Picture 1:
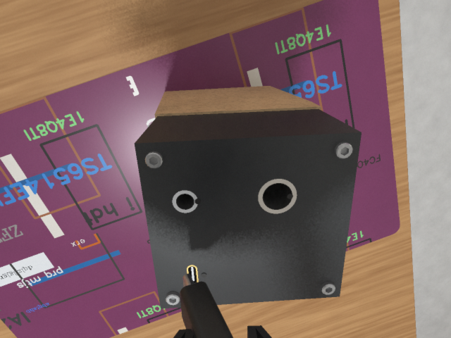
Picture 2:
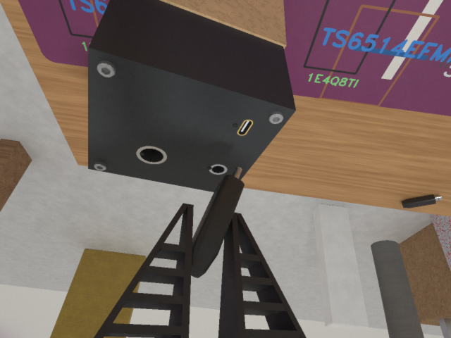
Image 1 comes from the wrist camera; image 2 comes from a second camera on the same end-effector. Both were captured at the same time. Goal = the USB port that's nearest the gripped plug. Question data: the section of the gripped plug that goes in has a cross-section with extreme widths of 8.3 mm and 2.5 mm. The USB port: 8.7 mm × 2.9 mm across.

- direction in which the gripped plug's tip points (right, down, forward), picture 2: [0.32, -0.70, 0.64]
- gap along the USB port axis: 14.9 mm

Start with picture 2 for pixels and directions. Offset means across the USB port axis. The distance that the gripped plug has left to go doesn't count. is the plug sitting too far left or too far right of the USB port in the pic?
too far left

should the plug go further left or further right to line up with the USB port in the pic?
further right
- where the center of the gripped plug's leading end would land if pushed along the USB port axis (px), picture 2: (235, 142)
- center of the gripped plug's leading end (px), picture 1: (187, 283)
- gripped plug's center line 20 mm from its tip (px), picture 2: (218, 213)

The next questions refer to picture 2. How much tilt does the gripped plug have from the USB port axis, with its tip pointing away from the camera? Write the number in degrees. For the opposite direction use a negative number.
9

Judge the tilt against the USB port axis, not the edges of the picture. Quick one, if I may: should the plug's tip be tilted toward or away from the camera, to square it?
Toward

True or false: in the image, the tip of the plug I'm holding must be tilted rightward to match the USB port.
False

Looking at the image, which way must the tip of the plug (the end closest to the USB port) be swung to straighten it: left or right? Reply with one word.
left
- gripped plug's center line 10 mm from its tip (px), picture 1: (196, 307)
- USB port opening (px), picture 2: (245, 127)
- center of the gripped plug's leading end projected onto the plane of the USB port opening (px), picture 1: (190, 253)
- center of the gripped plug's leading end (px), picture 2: (236, 172)
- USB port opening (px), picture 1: (192, 275)
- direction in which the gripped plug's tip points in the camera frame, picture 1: [-0.40, -0.32, 0.86]
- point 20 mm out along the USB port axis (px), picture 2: (247, 169)

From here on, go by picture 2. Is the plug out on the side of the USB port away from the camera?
Yes

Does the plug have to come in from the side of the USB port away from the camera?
Yes
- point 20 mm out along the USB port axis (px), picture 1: (188, 321)

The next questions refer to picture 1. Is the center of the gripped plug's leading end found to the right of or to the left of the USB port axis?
left

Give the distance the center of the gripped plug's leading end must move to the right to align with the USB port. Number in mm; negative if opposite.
1.6
